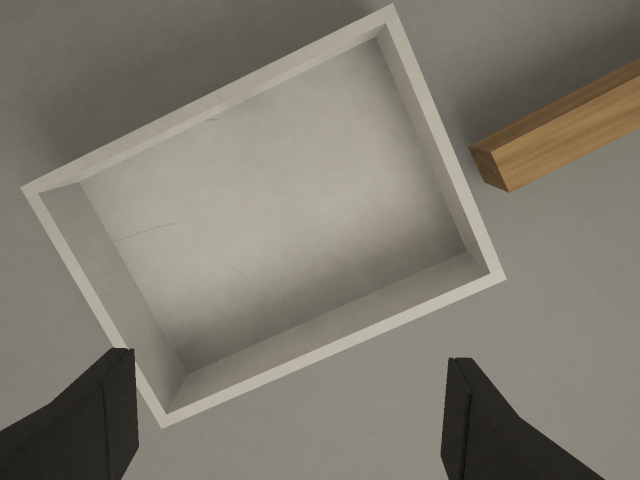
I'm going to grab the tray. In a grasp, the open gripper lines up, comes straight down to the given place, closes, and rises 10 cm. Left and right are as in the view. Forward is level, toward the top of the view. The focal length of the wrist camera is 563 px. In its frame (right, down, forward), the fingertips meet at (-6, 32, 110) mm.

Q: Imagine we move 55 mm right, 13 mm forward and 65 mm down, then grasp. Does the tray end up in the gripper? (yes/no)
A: no

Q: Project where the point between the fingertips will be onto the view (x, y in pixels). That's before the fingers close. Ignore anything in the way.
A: (483, 256)

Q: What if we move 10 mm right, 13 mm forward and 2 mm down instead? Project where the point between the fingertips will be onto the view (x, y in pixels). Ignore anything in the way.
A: (343, 334)

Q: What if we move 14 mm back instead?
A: (291, 468)

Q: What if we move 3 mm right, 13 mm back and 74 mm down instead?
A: (311, 324)
